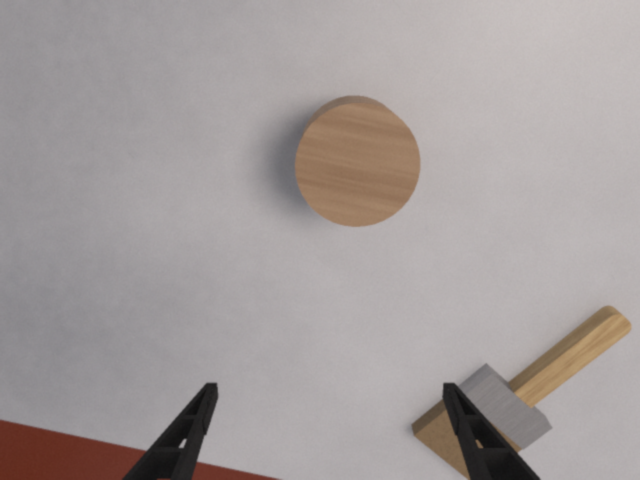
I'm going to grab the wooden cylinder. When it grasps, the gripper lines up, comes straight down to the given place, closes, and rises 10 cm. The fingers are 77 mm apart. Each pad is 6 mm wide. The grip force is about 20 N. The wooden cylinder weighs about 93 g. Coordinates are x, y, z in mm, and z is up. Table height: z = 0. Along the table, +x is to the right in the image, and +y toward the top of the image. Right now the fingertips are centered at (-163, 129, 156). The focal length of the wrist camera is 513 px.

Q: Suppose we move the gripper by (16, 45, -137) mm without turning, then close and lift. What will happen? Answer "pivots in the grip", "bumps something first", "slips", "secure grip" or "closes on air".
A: secure grip

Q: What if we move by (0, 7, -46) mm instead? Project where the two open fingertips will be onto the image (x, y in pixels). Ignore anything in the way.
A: (238, 309) and (421, 308)
